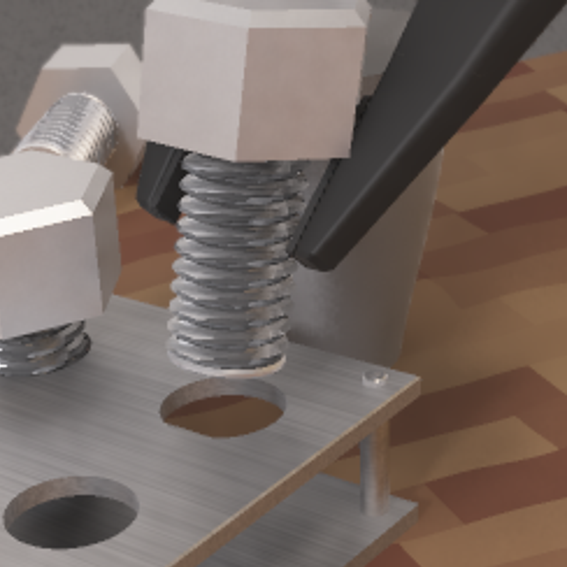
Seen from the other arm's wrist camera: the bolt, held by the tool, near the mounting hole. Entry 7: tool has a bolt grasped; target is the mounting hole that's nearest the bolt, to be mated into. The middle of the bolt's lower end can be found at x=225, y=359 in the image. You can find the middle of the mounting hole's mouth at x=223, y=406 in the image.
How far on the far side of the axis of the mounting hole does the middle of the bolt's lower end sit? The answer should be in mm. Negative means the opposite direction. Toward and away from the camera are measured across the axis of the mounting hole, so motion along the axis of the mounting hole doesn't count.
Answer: -0.8
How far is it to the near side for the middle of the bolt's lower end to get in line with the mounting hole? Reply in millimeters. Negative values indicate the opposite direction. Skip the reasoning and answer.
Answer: -0.8
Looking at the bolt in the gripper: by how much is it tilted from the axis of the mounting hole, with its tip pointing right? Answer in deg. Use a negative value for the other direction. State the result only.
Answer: -9
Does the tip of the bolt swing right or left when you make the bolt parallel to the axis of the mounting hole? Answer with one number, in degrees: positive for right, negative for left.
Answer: +9
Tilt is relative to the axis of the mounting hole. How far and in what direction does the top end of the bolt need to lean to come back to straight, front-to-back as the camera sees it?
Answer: 7° toward the camera
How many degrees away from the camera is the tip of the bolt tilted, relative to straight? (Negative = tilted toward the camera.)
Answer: -7°
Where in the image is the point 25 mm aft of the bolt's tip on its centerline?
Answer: x=241, y=204
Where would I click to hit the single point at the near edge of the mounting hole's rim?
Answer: x=224, y=437
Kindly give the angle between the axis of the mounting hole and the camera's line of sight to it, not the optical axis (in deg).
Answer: 62
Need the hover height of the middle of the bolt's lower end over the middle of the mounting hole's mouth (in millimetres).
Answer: 8.9
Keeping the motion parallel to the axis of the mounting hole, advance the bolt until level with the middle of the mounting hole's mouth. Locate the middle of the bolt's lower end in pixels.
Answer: x=228, y=408
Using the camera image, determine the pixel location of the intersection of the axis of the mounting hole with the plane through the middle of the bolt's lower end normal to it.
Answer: x=220, y=357
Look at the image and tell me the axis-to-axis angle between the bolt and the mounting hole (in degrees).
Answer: 11
